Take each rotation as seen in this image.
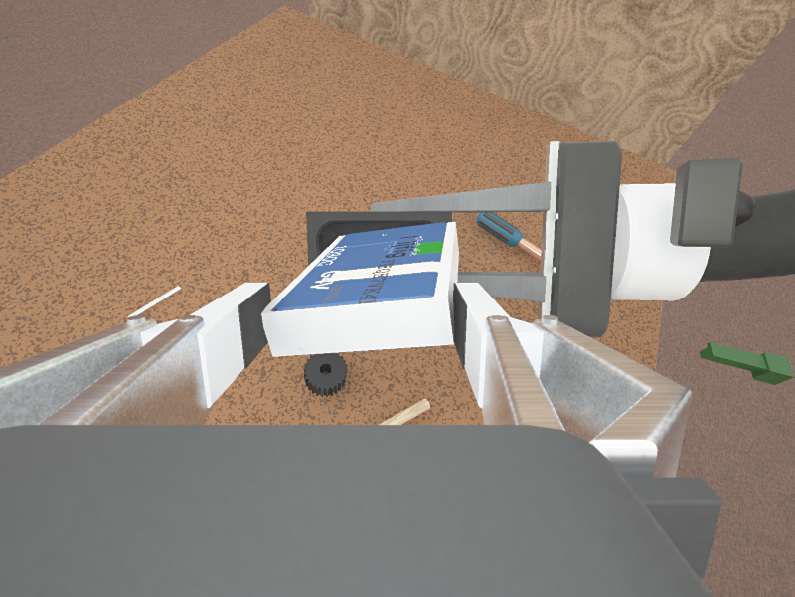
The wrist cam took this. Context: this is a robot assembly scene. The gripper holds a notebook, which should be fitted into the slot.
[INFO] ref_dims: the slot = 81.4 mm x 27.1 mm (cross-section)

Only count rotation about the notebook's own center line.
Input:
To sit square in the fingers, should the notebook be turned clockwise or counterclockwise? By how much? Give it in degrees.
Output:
Clockwise, 9 deg
